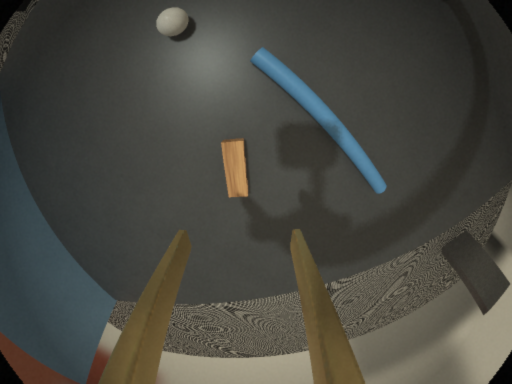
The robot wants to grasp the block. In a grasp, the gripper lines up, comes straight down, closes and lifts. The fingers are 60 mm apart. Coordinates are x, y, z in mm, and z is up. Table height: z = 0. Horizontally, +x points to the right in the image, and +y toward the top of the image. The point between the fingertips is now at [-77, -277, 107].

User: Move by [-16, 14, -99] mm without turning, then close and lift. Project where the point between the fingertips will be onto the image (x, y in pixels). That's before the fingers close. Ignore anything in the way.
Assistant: [229, 159]

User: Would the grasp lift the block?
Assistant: Yes.

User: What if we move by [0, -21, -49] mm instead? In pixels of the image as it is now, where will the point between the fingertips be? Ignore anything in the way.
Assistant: [243, 217]

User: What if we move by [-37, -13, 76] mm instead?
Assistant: [147, 369]

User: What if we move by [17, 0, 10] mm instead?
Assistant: [269, 252]

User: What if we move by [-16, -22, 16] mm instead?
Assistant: [212, 282]
